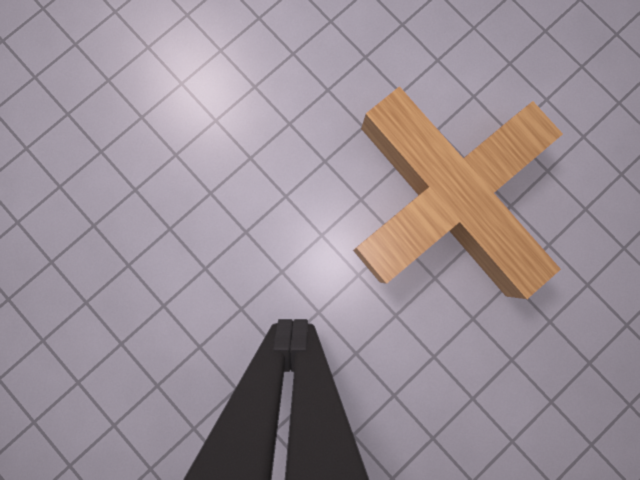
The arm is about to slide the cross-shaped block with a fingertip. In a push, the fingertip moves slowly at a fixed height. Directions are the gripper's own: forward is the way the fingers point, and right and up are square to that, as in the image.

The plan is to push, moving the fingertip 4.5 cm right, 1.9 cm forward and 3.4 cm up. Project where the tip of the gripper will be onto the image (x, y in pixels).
(397, 239)

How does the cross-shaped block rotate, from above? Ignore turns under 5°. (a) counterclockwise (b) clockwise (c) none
c
